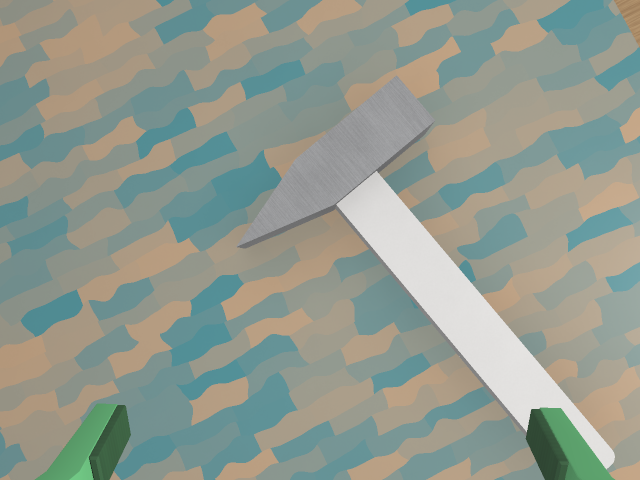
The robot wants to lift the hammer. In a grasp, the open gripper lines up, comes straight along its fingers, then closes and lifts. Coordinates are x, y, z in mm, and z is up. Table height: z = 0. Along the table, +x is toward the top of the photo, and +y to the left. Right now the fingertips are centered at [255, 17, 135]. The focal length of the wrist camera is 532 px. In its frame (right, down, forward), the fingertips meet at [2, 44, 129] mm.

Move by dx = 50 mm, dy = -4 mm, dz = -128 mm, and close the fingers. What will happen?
A finger hits the hammer on the way in.

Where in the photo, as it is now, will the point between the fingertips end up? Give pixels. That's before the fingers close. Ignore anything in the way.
[336, 239]

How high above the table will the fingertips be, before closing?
6 mm

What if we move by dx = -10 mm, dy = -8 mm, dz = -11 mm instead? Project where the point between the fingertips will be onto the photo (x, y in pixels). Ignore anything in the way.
[356, 448]

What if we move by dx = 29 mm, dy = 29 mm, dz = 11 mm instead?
[200, 306]
